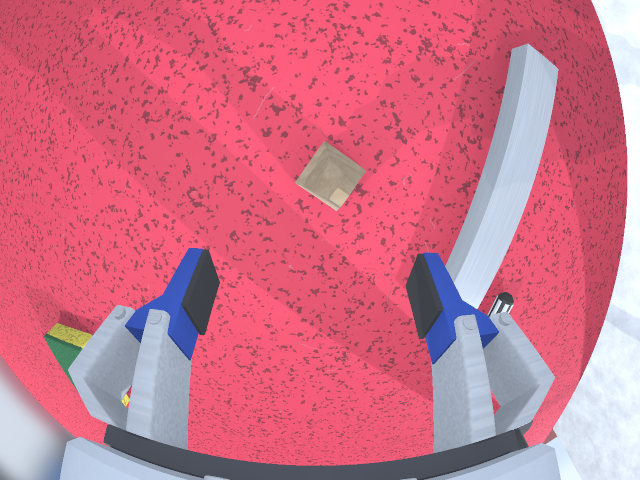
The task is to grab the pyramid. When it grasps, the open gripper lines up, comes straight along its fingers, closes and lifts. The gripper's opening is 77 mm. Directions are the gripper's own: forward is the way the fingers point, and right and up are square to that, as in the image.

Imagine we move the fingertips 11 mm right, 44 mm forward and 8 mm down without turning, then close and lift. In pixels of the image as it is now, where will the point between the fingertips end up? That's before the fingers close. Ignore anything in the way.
[334, 217]

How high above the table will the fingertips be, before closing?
14 mm

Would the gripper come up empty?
Yes

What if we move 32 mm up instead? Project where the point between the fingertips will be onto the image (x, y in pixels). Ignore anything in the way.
[314, 197]

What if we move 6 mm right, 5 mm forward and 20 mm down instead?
[327, 291]
